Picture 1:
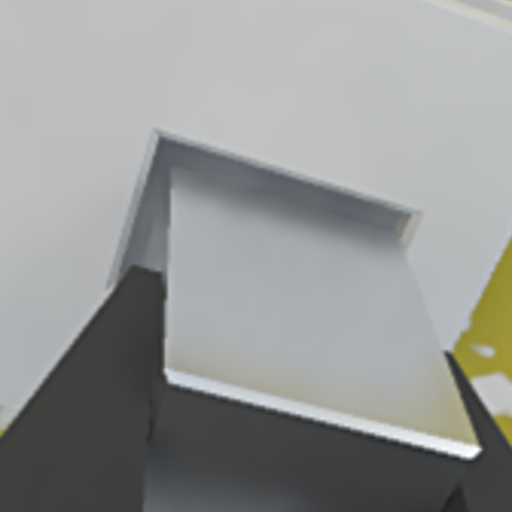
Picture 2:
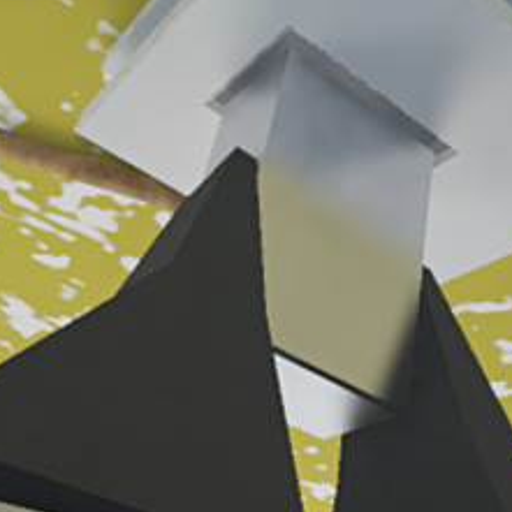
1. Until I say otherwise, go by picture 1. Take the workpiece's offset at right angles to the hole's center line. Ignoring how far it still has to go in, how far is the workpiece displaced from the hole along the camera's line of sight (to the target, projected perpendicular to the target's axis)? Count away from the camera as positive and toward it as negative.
+1 mm

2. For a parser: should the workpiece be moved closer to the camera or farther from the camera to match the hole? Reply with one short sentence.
It should be moved closer to the camera.

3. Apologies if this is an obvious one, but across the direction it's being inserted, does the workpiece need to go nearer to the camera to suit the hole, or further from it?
nearer
